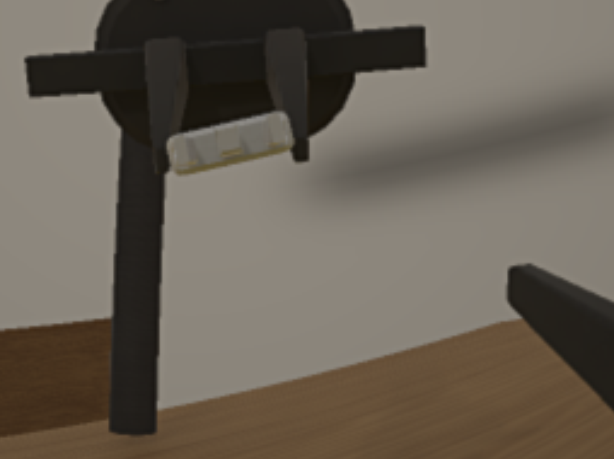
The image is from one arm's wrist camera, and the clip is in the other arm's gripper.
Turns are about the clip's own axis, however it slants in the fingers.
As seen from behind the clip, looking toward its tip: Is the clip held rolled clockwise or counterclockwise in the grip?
Clockwise
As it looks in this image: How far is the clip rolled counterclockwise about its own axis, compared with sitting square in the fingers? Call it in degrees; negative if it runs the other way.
8.7
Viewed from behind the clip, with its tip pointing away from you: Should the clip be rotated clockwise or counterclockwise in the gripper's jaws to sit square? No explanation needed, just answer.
Counterclockwise
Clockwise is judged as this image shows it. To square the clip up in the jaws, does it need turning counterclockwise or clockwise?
Clockwise
